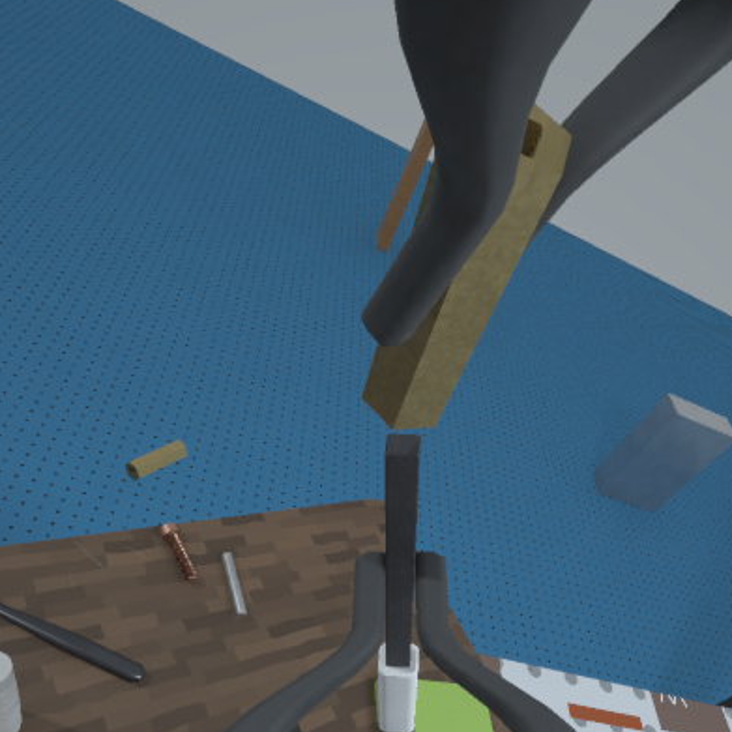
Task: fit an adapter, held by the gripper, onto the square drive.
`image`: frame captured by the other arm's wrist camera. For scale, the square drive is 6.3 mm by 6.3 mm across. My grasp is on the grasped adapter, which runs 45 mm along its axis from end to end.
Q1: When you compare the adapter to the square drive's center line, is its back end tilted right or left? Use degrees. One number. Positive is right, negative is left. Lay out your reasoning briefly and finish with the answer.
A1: Leading end at [403, 397]
20 mm back along its center line: [438, 309]
If it were straight, that would be at [406, 279]
The difference has a component of 32.7 px right
At about 6.89 px/mm, that's 32.7 / 6.89 = 4.7 mm
Its back end leans asin(4.7 / 20) = 14° that way, so its leading end points left
Final answer: 14
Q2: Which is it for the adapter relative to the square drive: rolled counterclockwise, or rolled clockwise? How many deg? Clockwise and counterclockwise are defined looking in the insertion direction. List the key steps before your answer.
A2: Across its leading end, its midline runs from [367, 382] to [439, 411]
Matched to the square drive, that would run from [366, 387] to [440, 406]
So it's rolled about 10° clockwise
Final answer: 10° clockwise
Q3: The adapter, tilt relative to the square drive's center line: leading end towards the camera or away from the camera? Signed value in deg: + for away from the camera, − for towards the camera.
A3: 18
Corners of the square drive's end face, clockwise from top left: [387, 432], [421, 433], [420, 454], [384, 453]
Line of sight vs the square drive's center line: 53°
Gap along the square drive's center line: 9.7 mm
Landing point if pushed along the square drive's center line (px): [402, 443]
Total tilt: 23°
